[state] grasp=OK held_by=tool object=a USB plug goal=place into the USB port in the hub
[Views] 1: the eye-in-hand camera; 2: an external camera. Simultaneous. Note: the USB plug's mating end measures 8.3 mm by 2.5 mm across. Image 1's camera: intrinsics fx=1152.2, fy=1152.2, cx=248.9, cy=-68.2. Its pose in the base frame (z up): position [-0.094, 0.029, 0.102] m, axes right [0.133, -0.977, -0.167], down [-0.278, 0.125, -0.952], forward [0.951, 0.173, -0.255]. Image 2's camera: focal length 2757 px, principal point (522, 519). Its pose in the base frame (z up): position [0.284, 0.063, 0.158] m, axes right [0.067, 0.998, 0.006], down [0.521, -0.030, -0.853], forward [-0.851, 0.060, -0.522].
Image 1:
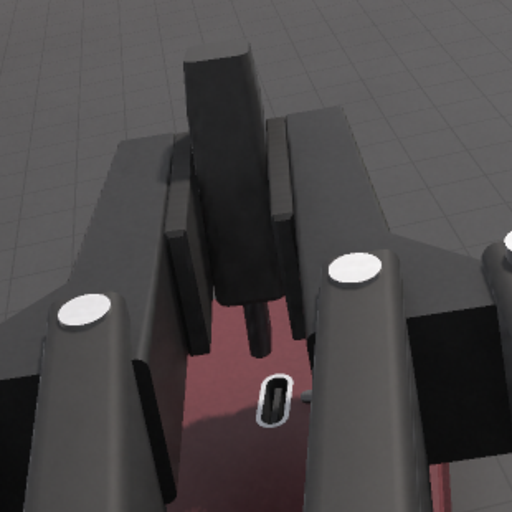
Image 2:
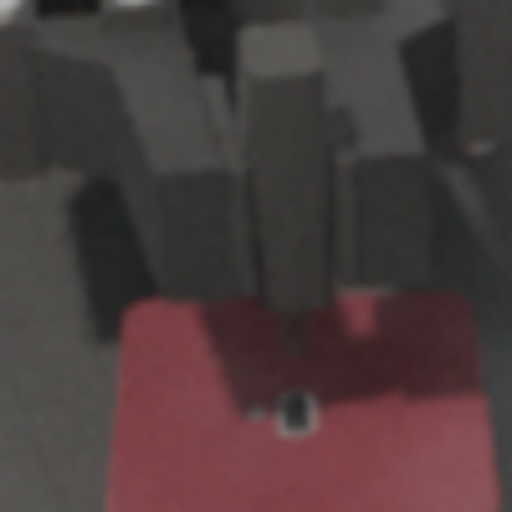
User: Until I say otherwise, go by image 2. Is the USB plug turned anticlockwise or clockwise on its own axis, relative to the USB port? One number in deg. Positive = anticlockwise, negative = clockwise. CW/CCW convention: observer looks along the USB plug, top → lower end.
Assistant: 8
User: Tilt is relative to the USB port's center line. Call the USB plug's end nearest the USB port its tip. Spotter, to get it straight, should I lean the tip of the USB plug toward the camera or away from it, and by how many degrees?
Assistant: Toward the camera, 9°
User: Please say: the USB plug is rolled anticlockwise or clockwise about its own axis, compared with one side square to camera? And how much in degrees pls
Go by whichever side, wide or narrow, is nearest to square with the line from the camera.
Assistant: Unclear from this view: somewhere between 2 degrees anticlockwise and 33 degrees anticlockwise. A closer look or another angle would help.
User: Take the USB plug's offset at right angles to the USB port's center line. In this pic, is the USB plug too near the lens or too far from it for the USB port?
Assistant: Too far
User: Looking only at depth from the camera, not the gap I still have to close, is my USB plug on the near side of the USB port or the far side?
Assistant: It's on the far side.
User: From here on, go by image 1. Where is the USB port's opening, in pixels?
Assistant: (274, 400)
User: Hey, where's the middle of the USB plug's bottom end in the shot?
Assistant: (261, 342)
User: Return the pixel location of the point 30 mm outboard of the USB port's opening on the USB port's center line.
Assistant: (232, 176)
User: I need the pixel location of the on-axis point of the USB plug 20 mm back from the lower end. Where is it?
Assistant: (236, 178)
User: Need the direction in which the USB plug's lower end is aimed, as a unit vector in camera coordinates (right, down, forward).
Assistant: [0.15, 0.98, 0.10]
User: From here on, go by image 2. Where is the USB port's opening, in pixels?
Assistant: (295, 414)
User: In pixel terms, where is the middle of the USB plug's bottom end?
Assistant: (293, 336)
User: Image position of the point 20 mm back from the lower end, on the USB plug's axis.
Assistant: (286, 179)
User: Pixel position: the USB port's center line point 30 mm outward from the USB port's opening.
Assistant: (285, 159)
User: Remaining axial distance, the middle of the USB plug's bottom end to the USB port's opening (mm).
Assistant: 8.9 mm
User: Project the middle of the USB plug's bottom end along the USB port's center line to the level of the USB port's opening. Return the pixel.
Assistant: (296, 409)
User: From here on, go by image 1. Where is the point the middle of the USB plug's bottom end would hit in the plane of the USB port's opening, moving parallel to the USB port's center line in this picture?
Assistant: (273, 406)
